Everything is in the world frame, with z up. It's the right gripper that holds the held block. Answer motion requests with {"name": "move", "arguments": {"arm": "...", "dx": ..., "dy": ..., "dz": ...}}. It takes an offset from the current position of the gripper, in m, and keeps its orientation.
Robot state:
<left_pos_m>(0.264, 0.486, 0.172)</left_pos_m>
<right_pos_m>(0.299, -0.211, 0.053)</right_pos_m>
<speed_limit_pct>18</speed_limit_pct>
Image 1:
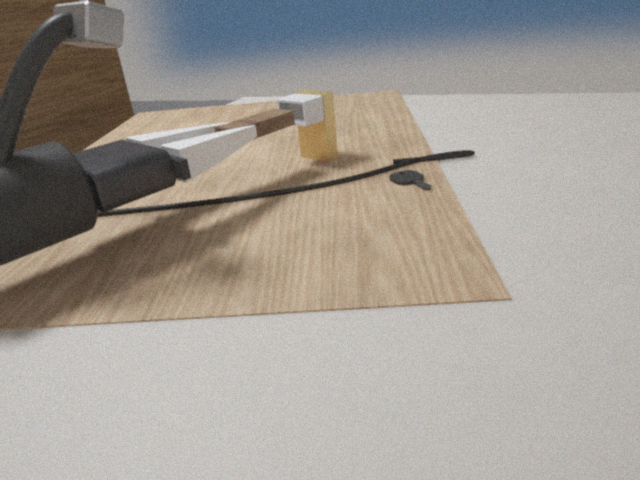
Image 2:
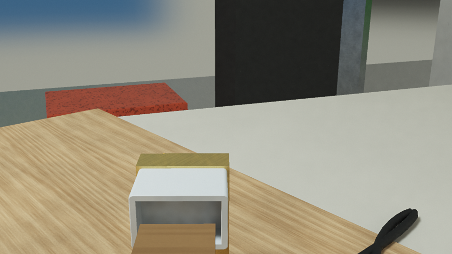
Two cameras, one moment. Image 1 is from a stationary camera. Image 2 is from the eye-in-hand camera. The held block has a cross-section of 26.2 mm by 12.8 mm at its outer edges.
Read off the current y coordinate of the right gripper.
-0.211
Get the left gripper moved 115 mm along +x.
{"name": "move", "arguments": {"arm": "left", "dx": 0.115, "dy": 0.000, "dz": 0.000}}
